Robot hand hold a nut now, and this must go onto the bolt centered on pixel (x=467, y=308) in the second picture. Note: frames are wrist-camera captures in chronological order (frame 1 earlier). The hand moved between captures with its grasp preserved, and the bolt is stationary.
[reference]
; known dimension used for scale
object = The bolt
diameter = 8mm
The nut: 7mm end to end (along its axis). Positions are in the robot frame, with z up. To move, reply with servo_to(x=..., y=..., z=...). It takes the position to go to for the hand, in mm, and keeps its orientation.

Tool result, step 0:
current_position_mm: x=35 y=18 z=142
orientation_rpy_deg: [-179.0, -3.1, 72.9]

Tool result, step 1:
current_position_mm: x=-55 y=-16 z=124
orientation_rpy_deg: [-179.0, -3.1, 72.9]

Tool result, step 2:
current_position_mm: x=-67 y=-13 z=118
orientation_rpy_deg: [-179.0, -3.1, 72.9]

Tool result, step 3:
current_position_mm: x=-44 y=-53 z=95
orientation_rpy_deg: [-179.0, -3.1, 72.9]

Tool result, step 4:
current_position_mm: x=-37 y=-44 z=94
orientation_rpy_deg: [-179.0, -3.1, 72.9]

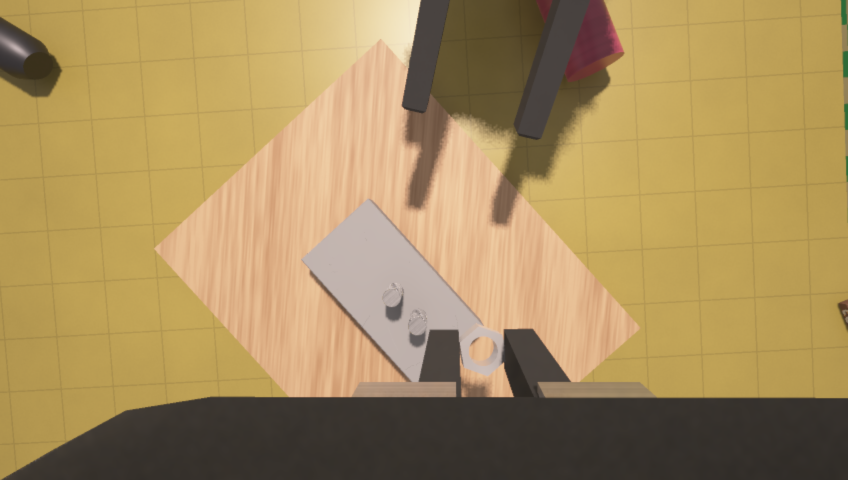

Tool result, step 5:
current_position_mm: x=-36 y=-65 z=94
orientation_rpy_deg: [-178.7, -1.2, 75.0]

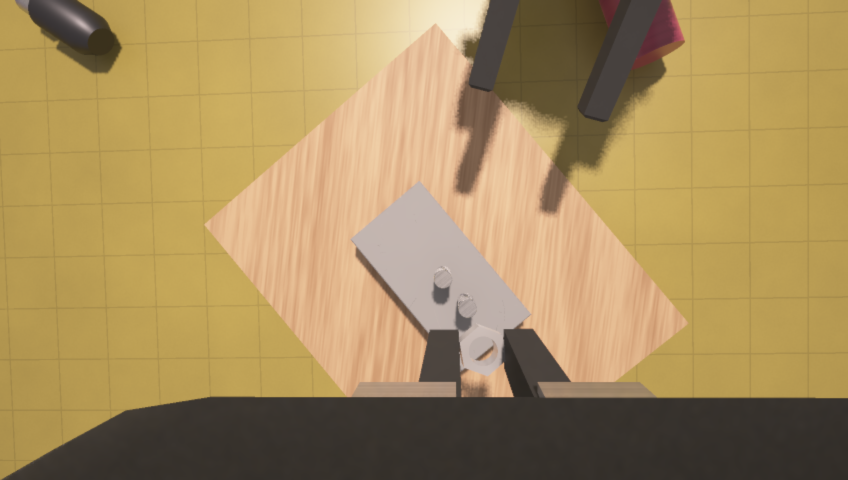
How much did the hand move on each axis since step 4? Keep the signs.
x=1 y=-21 z=0
